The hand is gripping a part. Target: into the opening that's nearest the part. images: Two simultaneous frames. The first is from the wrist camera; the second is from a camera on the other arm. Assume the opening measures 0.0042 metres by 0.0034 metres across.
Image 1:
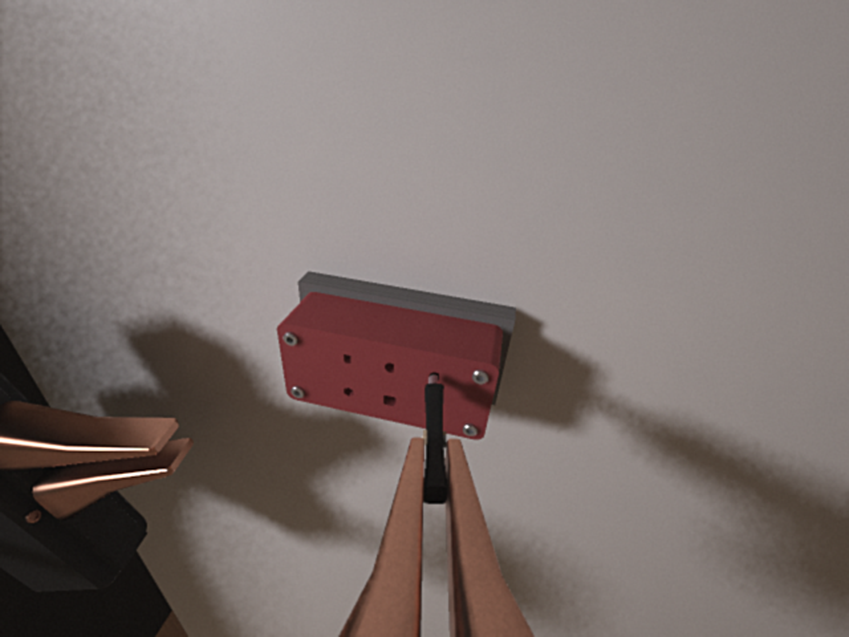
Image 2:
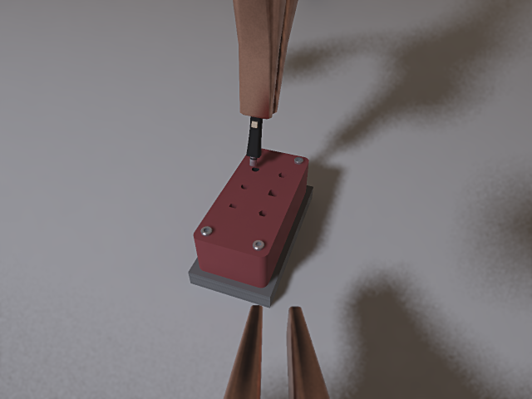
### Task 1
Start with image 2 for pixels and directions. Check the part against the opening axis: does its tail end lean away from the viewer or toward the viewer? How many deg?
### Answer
away, 11 deg
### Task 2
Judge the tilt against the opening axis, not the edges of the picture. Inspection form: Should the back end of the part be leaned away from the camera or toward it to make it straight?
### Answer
The back end should be leaned 11° toward the camera.
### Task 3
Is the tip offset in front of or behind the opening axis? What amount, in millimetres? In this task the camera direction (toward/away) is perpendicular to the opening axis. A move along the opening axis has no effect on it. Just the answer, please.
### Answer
behind, 0.5 mm
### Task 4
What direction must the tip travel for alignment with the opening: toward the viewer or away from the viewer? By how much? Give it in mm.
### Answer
toward, 0.5 mm
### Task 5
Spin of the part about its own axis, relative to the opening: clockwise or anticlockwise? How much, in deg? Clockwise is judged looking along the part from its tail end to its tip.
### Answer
Unclear from this view: probably between 13 deg clockwise and 20 deg anticlockwise. I'd look again from closer, or from another side.
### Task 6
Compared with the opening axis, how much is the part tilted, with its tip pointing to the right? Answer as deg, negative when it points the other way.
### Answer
-5
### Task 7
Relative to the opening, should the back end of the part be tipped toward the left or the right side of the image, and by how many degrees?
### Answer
Toward the left side, 5 degrees
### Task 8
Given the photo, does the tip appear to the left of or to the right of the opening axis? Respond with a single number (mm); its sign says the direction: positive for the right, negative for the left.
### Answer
-1.3
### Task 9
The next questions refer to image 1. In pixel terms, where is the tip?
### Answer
(434, 378)
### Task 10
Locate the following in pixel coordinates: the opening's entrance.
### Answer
(435, 377)
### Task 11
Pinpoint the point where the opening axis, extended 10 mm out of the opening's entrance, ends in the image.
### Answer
(429, 397)
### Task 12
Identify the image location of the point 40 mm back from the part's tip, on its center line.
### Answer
(435, 488)
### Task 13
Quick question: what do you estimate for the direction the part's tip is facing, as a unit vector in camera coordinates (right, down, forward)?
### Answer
[0.01, -0.57, 0.82]
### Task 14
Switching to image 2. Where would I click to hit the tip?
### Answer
(253, 164)
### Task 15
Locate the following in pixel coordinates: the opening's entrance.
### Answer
(255, 169)
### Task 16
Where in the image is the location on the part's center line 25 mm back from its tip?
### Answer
(256, 121)
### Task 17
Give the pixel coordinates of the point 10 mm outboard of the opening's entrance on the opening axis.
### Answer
(255, 154)
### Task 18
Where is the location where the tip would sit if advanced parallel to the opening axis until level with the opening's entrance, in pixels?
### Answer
(253, 168)
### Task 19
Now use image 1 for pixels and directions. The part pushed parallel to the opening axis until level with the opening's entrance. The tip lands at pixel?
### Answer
(435, 373)
